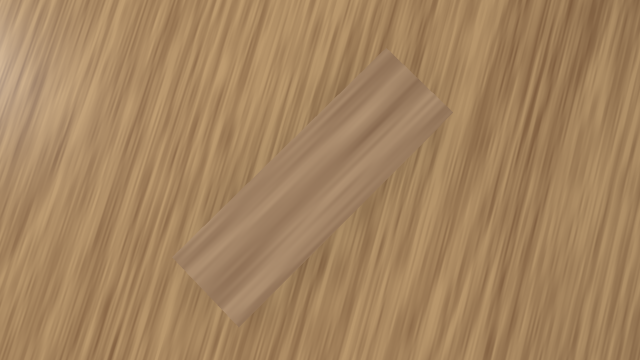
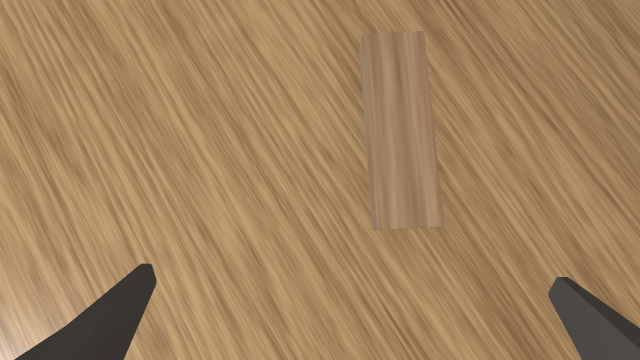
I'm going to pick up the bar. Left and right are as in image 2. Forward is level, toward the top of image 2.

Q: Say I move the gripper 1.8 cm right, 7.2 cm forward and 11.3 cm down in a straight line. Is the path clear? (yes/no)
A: yes
